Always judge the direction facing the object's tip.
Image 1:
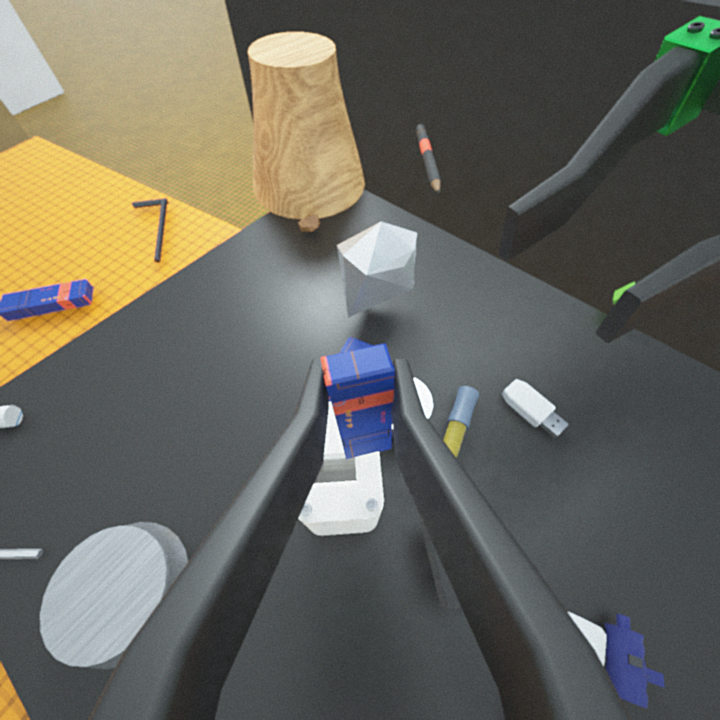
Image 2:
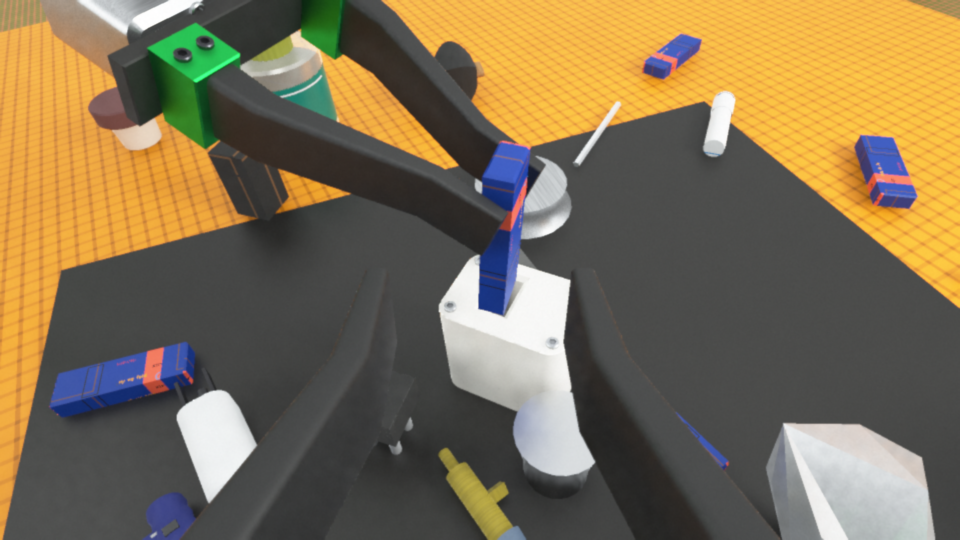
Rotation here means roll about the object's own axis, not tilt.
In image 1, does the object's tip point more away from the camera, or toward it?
away
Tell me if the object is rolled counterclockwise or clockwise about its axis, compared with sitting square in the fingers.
clockwise
